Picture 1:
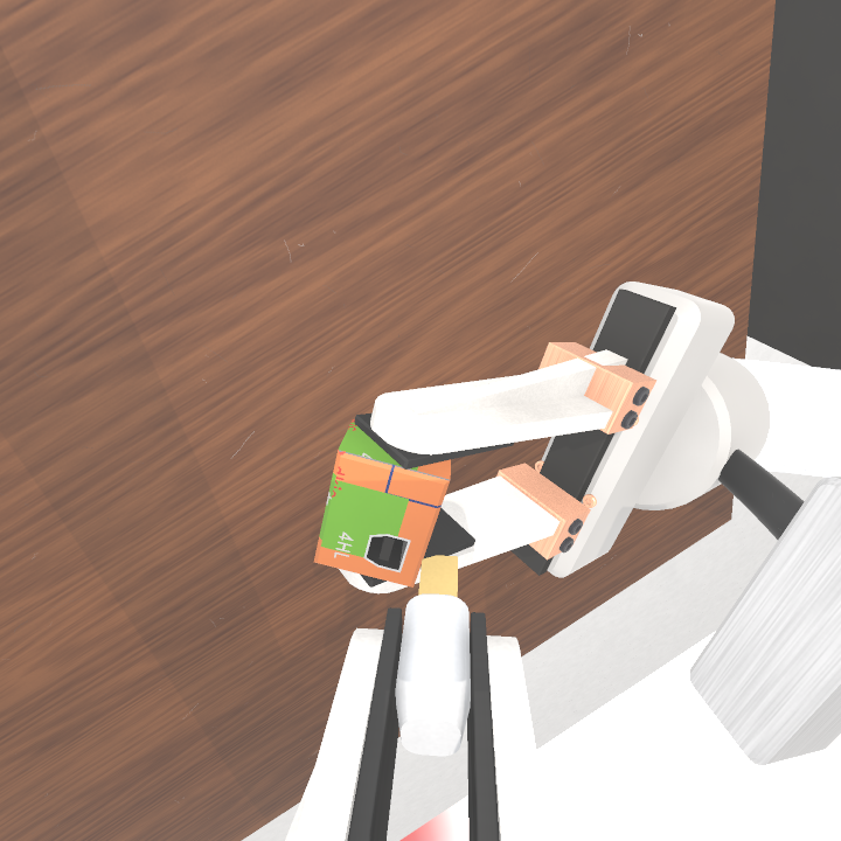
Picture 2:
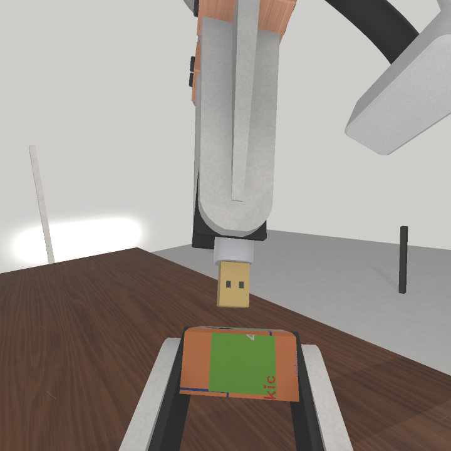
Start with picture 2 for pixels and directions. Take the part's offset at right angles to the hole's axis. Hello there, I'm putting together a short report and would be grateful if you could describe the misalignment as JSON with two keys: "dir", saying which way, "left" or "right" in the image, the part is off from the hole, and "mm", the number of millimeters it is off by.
{"dir": "right", "mm": 3.1}
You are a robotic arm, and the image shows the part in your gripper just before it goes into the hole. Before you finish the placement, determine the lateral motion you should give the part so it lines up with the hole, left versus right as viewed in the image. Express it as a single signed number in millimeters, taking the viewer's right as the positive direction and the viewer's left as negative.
-3.1 mm
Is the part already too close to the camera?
Yes
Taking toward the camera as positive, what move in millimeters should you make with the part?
-11.7 mm
